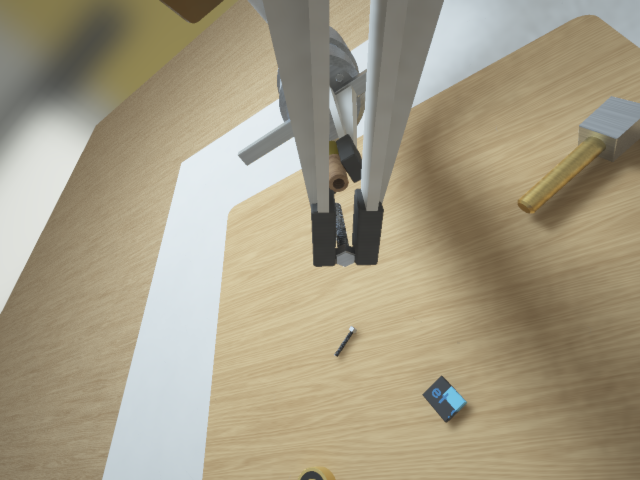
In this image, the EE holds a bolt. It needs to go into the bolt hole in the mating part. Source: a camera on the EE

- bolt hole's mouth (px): [338, 183]
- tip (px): [336, 206]
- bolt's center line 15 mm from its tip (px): [340, 231]
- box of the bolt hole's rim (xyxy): [332, 178, 344, 189]
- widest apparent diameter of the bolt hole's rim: 12 px
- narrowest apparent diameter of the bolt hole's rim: 10 px
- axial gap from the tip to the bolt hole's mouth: 16 mm
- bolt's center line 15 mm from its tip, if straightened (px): [340, 231]
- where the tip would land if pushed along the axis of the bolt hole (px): [332, 184]
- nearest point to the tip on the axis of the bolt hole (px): [343, 205]

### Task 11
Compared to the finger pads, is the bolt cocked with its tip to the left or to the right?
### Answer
left

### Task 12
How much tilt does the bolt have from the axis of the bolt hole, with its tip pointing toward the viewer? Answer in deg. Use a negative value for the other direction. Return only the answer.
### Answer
0

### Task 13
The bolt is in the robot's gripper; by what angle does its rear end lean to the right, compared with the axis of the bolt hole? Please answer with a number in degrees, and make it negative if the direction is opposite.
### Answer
0
